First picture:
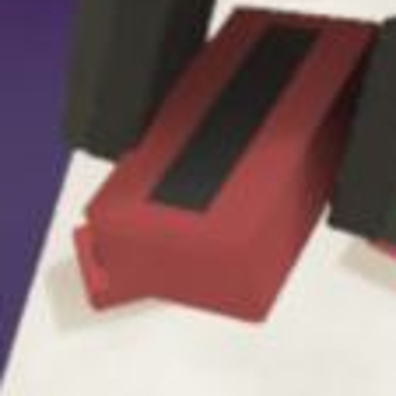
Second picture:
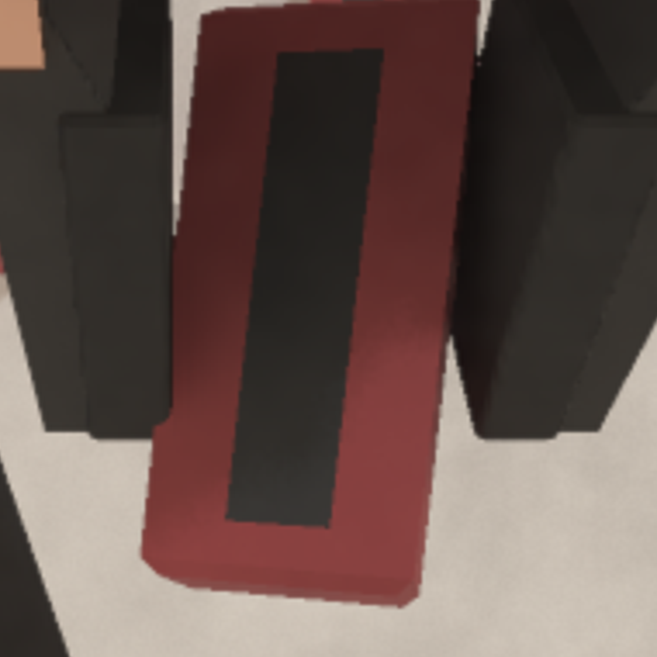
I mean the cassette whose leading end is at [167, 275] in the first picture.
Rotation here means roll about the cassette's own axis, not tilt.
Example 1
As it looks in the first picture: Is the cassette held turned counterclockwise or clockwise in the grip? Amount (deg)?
Counterclockwise, 15°

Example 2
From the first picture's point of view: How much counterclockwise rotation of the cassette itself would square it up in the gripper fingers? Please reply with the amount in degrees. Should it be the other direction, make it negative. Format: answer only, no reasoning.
-15

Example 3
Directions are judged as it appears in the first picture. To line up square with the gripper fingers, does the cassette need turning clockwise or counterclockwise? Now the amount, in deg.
Clockwise, 15°

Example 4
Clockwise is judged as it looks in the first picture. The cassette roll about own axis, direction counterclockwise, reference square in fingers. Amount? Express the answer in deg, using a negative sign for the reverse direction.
15
